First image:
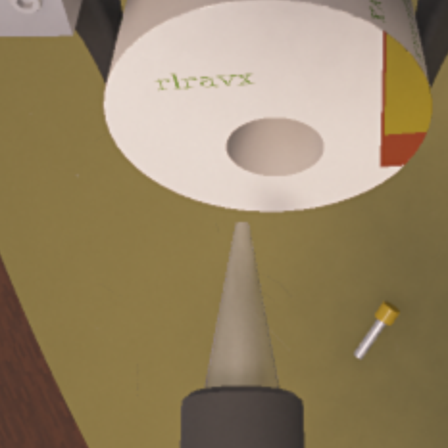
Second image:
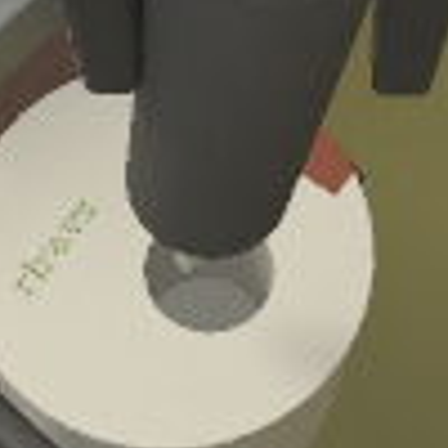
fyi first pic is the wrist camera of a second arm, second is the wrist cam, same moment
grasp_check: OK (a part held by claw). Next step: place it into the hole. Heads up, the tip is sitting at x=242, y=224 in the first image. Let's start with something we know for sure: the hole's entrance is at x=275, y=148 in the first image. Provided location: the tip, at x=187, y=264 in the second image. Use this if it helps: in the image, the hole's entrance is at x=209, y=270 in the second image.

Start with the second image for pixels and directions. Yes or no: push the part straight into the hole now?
No. Swing the part's tail end 4° to the left, pivoting on its tip. Move the part 2.7 mm to the right and 4.3 mm further from the camera. Then guide it straight in.
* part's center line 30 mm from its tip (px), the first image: x=242, y=416
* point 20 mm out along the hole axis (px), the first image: x=274, y=254
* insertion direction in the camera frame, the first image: [0.01, -0.72, 0.69]
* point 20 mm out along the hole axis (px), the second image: x=212, y=213
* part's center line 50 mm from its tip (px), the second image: x=231, y=90
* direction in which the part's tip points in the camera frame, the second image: [-0.12, 0.43, 0.90]
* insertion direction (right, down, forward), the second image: [-0.05, 0.45, 0.89]
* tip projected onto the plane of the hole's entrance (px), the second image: x=186, y=302
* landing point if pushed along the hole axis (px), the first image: x=245, y=150
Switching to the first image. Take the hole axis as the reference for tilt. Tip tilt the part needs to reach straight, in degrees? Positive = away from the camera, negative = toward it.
+4°
